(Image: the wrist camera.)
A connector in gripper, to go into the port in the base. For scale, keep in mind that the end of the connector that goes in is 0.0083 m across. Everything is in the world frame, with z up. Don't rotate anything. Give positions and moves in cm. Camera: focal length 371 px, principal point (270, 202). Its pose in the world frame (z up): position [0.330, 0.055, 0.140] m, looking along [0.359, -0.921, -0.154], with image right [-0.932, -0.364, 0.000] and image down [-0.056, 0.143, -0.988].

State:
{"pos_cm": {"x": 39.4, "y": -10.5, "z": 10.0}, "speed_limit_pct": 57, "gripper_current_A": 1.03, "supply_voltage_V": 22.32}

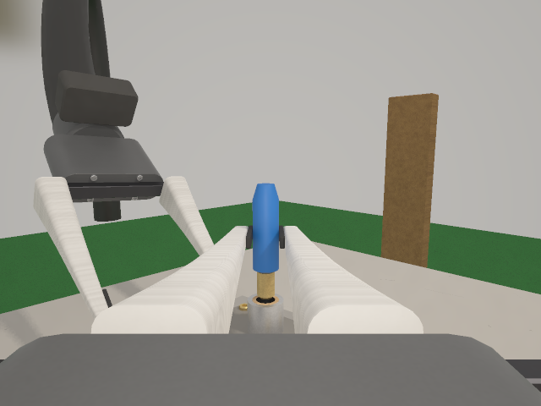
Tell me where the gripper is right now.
{"x": 39.4, "y": -10.5, "z": 10.0}
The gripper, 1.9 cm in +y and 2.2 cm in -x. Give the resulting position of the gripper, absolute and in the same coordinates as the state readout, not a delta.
{"x": 37.2, "y": -8.6, "z": 10.0}
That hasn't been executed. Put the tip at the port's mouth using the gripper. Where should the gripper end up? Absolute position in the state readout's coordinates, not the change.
{"x": 39.4, "y": -10.5, "z": 9.9}
